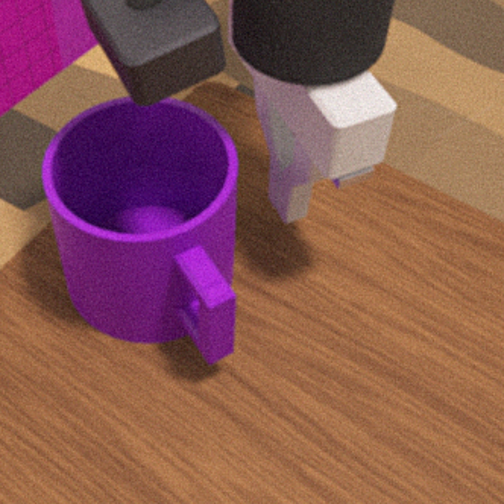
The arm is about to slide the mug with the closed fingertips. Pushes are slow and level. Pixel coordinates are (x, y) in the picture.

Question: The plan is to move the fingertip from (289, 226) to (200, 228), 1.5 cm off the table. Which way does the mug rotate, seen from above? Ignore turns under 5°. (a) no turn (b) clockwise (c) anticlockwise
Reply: c
